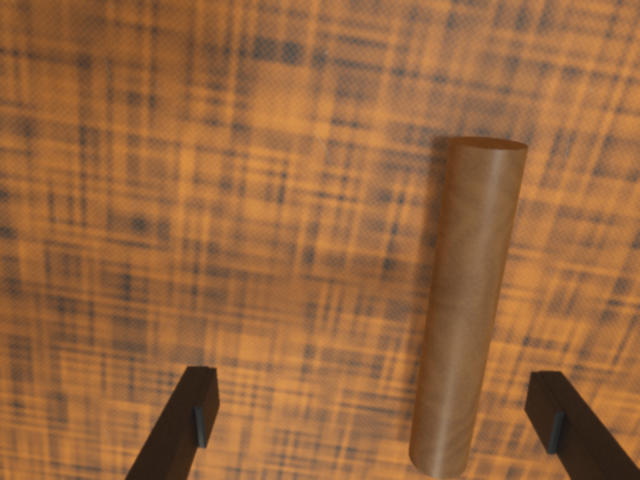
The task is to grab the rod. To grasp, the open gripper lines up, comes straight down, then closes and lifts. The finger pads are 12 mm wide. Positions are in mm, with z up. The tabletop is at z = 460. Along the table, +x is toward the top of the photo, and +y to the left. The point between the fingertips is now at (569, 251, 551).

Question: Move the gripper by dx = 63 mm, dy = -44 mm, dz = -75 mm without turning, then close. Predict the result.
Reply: The fingers miss it, and close on air.
